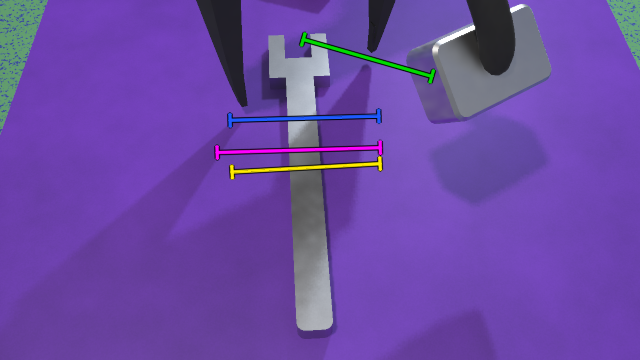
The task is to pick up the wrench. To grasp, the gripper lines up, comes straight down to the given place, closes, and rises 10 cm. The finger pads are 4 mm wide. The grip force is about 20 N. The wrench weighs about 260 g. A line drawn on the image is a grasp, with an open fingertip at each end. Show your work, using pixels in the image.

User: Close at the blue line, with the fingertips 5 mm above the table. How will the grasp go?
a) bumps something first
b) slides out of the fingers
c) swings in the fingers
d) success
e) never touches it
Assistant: Open fingertips: (230, 120) and (378, 116)
Way in: clear.
The fingers overlap it by 5 mm from their tips.
Width at the pads: 15 mm
Once gripped, the pads press on it head-on.
Weight: about 260 g
Center of mass: (303, 149), 22 mm horizontally from the middle of where it's gripped
The pads can hold that.
Answer: d
